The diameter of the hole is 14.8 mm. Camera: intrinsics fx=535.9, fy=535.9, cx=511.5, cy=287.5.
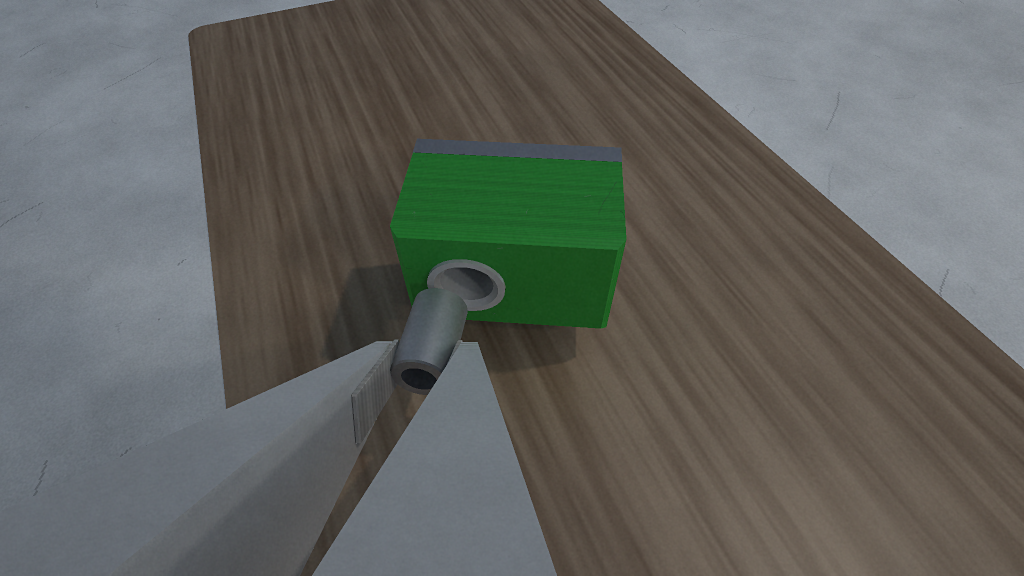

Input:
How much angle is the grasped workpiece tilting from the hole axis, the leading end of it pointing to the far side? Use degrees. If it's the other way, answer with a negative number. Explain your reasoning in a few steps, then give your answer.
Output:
If it were straight, the grasped workpiece would be seen about 56° from end-on
It's seen about 51° from end-on
Its tail end leans 56 - 51 = 5° to the near side, so its leading end points to the far side
Answer: 5

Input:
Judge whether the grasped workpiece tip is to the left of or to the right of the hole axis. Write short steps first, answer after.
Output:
Leading end at (441, 306), hole at (465, 288)
Gap along the axis ≈ 6.5 mm
Pushed straight in, it lands at (445, 287)
Its miss has a component of 20.6 px left
Scale that way ≈ 3.64 px/mm
Offset = 20.6 / 3.64 = 5.7 mm
Answer: left

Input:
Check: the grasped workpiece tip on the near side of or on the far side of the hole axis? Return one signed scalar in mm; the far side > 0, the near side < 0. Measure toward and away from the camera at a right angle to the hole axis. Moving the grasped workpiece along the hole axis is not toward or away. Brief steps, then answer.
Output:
Leading end at (441, 306), hole at (465, 288)
Gap along the axis ≈ 6.5 mm
Pushed straight in, it lands at (445, 287)
Its miss has a component of 3.6 px to the far side
Scale that way ≈ 2.17 px/mm
Offset = 3.6 / 2.17 = 1.7 mm
Answer: 1.7

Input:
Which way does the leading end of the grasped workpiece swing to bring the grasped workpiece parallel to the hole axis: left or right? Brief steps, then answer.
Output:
Leading end at (441, 306)
20 mm back along its center line: (422, 367)
If it were straight, that would be at (427, 372)
The difference has a component of 5.6 px left
At about 4.11 px/mm, that's 5.6 / 4.11 = 1.4 mm
Its tail end leans asin(1.4 / 20) = 4° that way, so its leading end points right
Answer: left
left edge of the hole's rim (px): (439, 283)
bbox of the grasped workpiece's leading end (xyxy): [414, 288, 467, 324]
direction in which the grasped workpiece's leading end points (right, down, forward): [0.14, -0.72, 0.68]
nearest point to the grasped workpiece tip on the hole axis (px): (462, 307)
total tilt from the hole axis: 6°
